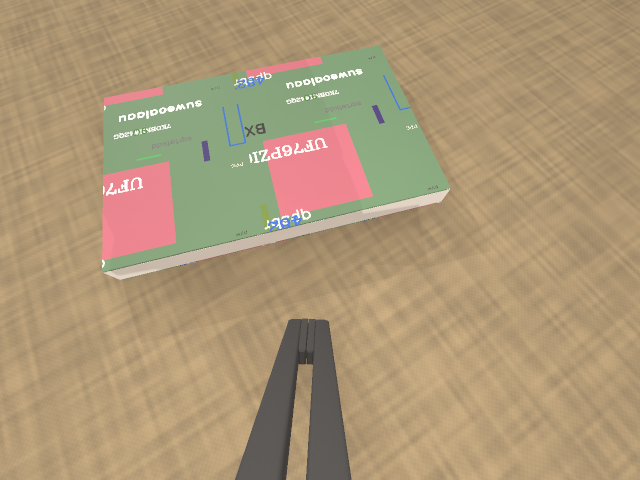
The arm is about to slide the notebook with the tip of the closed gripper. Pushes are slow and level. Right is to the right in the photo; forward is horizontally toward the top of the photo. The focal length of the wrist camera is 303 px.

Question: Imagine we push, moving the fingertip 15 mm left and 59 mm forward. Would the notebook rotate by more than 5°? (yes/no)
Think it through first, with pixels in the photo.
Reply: The push goes from (308, 324) to (276, 186).
In the photo, it goes mostly up.
The center of mass is at (266, 148).
The push's line passes through the center of mass.
Pushing up, through the center of mass, slides it with almost no turn.
Answer: no
